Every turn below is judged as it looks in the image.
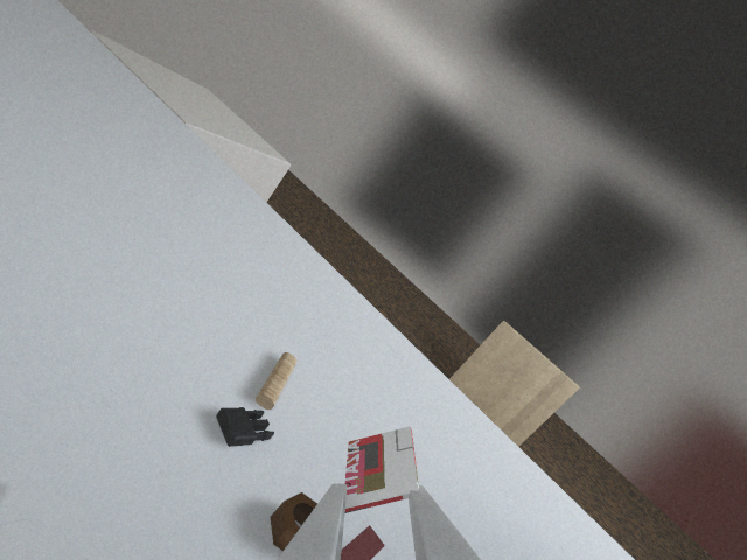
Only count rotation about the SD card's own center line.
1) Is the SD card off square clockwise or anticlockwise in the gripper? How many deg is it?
18 deg anticlockwise

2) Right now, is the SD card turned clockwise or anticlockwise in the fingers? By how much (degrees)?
18 deg anticlockwise
